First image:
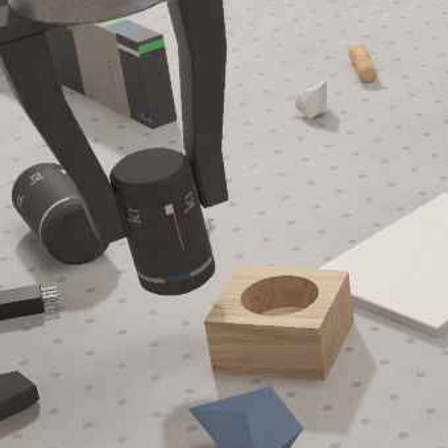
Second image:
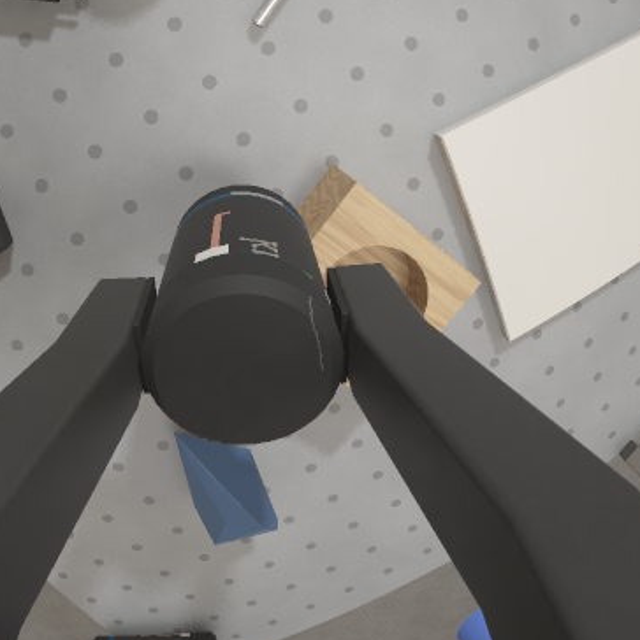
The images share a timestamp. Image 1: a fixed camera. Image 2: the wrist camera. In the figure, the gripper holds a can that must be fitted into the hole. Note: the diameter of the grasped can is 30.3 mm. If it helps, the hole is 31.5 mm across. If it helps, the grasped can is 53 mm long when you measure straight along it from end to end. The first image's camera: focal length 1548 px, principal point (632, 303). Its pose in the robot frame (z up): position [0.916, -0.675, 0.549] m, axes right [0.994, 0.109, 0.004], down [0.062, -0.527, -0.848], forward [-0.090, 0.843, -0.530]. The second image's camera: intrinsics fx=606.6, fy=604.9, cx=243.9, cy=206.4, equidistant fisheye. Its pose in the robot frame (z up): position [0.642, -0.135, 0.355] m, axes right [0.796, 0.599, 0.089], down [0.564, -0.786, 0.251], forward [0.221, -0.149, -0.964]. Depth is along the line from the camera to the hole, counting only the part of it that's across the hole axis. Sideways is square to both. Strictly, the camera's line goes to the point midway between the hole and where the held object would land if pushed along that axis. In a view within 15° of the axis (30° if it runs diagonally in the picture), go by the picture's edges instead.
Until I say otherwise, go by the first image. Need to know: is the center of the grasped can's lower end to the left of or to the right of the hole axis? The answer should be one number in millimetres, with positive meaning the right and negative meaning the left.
-38.1
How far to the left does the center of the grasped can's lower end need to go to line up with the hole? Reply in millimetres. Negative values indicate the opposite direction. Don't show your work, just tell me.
-38.1
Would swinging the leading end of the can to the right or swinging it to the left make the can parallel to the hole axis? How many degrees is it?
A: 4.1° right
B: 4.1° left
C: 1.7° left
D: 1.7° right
B
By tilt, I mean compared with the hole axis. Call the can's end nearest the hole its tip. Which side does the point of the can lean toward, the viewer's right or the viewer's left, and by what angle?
The viewer's right, 4.1°
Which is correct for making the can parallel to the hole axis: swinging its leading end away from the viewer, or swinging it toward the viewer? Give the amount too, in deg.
3.4° toward
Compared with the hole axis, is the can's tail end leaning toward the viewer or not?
yes
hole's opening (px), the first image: (279, 295)
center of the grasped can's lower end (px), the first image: (178, 276)
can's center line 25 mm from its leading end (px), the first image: (164, 225)
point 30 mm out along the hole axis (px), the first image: (271, 231)
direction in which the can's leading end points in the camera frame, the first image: [0.05, 0.80, 0.59]
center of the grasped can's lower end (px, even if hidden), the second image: (241, 247)
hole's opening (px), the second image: (371, 303)
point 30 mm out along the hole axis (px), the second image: (410, 357)
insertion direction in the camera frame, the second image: [-0.09, -0.25, 0.96]
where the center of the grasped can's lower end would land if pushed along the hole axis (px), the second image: (238, 235)
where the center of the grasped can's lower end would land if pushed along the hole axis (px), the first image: (182, 295)
